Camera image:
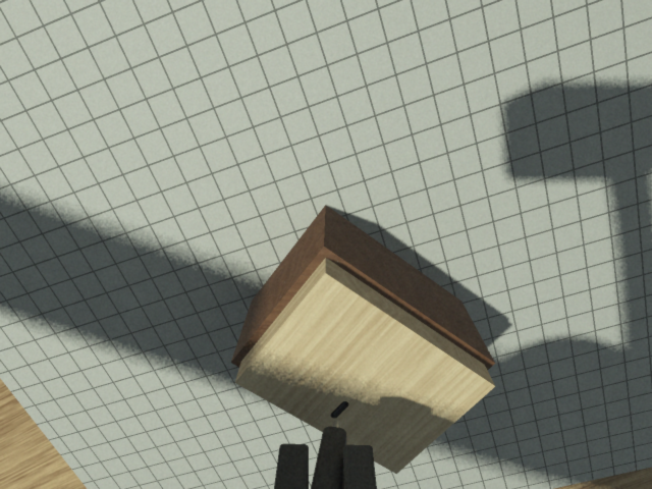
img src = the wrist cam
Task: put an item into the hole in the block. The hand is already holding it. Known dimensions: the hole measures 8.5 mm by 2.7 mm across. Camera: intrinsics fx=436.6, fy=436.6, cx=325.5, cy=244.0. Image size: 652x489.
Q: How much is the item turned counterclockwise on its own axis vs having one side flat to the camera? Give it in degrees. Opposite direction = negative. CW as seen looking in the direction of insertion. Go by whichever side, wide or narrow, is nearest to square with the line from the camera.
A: 6

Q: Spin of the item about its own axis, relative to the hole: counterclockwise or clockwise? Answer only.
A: Counterclockwise

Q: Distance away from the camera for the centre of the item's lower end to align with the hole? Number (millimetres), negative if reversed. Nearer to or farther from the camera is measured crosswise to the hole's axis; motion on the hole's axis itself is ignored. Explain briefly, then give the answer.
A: Tip at (337, 430), hole at (339, 409)
Gap along the axis ≈ 7.4 mm
Pushed straight in, it lands at (337, 412)
Its miss has a component of 2.9 px farther from the camera
Scale that way ≈ 2.31 px/mm
Offset = 2.9 / 2.31 = 1.3 mm
Answer: -1.3

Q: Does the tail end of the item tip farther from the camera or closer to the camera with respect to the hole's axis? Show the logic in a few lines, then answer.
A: If it were straight, the item would be seen about 46° from end-on
It's seen about 41° from end-on
Its tail end leans 46 - 41 = 5° closer to the camera, so its tip points farther from the camera
Answer: Closer

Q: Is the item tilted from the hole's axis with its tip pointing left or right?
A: Right

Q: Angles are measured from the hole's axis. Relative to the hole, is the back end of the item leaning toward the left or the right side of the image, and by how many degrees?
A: Toward the left side, 7 degrees
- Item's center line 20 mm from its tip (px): (328, 480)
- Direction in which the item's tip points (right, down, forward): [0.14, -0.30, 0.94]
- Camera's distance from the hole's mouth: 15.7 cm
